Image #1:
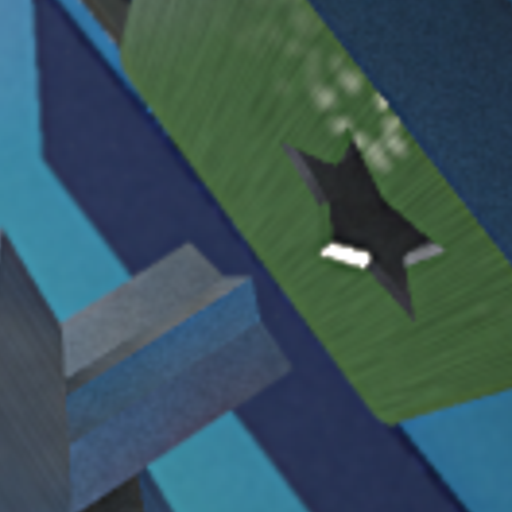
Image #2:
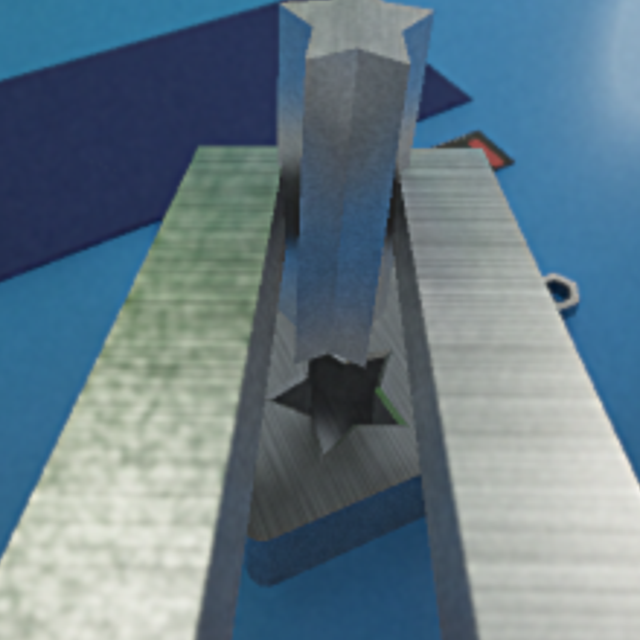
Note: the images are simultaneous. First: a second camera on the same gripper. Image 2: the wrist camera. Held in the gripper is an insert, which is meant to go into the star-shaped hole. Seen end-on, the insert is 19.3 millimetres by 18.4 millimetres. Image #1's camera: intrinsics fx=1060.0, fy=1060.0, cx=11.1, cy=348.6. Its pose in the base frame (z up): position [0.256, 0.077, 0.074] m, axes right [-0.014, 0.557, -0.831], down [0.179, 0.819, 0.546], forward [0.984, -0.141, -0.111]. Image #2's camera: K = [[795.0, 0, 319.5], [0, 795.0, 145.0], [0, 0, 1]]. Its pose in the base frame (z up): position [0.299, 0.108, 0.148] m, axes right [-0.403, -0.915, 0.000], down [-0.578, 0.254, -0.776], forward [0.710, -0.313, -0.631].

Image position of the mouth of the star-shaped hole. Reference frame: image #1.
[358, 219]
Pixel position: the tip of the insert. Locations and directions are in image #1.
[235, 314]
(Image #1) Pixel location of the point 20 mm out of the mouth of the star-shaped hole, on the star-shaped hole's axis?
[222, 310]
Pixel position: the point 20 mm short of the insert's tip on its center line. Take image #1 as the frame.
[97, 404]
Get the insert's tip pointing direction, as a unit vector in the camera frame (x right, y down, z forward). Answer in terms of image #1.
[0.83, -0.52, 0.18]
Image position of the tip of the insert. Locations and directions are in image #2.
[330, 324]
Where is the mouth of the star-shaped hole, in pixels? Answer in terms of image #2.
[338, 390]
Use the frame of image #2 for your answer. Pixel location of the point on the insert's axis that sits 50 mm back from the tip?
[349, 106]
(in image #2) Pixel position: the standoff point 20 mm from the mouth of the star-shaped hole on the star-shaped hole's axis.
[340, 323]
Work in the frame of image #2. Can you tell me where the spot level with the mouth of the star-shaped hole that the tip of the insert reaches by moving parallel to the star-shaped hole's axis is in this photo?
[329, 386]
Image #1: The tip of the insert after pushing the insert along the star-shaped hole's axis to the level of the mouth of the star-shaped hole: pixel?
[360, 231]
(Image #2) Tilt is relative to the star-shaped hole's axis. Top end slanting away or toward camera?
toward
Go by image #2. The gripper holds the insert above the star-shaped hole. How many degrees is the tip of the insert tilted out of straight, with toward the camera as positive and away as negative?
-4°
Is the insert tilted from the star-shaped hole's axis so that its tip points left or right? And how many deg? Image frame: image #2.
left, 3°
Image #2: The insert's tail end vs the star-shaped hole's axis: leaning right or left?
right
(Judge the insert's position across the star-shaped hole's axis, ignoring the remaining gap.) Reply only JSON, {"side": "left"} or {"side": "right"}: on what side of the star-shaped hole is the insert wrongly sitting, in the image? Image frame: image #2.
{"side": "left"}
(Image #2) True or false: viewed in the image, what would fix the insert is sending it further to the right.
True
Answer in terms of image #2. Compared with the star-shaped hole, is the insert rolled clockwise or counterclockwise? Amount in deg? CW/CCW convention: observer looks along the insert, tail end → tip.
clockwise, 25°
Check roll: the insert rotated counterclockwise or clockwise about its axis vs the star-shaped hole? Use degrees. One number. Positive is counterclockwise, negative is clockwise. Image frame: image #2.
-25
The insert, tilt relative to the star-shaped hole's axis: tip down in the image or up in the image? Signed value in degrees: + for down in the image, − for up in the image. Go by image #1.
1
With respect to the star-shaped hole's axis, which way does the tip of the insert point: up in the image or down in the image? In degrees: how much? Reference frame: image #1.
down, 1°
